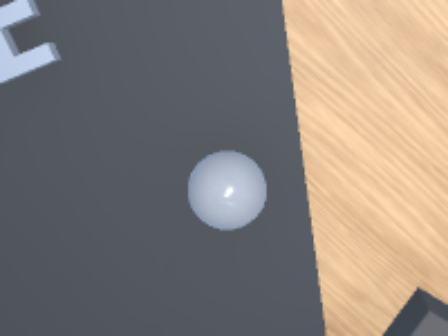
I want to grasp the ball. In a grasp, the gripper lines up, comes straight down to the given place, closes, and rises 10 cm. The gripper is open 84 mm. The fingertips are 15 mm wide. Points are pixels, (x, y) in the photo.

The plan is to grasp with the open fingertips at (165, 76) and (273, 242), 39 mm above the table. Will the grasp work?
No.
